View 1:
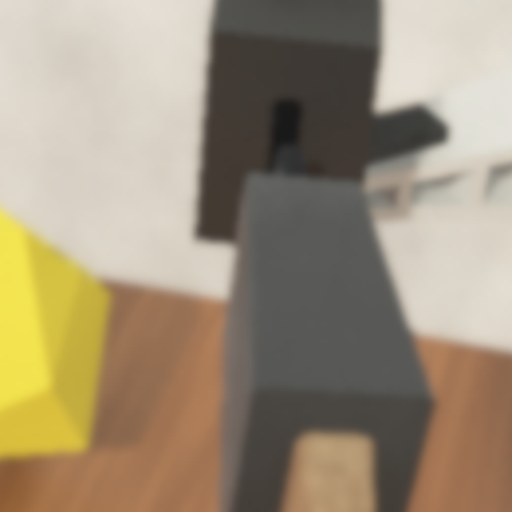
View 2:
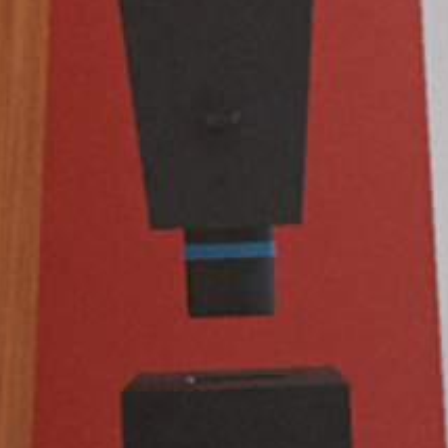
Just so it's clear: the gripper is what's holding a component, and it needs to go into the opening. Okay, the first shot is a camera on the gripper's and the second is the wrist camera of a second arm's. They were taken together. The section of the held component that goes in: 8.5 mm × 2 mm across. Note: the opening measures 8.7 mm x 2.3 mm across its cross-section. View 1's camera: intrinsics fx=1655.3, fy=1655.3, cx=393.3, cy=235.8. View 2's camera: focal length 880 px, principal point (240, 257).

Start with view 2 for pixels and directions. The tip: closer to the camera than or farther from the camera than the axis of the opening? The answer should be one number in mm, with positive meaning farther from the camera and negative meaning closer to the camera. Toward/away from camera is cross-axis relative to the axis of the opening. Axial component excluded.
0

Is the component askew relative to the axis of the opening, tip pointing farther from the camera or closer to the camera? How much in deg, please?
farther, 6°

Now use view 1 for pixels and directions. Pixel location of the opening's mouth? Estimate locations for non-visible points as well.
(284, 148)

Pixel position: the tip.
(283, 189)

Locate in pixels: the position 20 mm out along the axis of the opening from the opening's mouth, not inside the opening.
(274, 298)

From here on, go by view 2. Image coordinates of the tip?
(232, 315)

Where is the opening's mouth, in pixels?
(234, 377)

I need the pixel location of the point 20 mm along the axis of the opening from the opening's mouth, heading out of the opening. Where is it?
(226, 167)

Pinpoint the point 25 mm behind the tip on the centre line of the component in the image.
(220, 46)

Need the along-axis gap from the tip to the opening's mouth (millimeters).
6 mm

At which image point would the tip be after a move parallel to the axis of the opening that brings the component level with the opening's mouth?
(234, 378)

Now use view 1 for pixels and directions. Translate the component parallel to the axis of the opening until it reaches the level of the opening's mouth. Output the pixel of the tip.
(286, 149)
